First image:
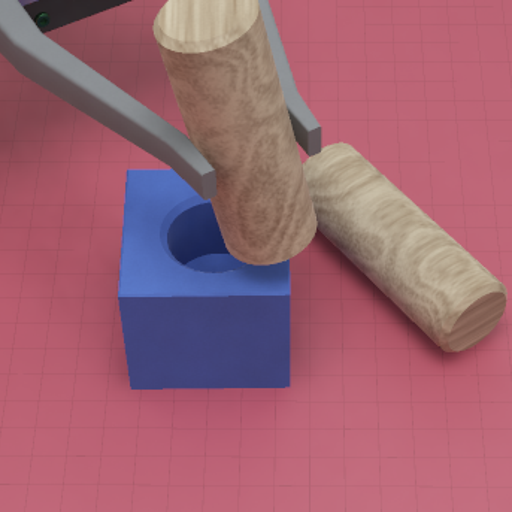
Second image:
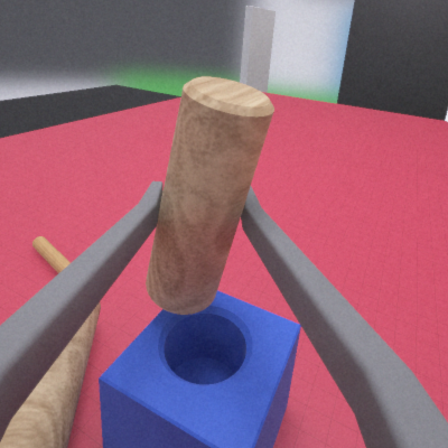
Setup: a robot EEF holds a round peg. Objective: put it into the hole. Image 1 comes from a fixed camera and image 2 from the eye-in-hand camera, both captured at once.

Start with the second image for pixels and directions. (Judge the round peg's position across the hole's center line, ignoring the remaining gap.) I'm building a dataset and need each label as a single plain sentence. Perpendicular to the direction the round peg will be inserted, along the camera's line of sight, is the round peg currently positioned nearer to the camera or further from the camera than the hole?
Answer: It is positioned further from the camera.
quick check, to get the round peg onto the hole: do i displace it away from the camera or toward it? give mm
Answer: toward the camera, 16.9 mm
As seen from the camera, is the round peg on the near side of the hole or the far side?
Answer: far
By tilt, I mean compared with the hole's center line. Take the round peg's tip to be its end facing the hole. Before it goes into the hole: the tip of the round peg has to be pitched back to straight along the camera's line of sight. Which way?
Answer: Toward the lens
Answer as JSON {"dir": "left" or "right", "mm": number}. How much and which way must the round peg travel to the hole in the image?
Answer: {"dir": "right", "mm": 10.0}
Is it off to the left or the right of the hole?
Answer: left
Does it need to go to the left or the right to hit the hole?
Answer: right
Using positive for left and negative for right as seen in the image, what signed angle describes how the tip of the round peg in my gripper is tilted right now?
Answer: 9.2°
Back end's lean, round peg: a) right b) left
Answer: a
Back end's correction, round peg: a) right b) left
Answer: b
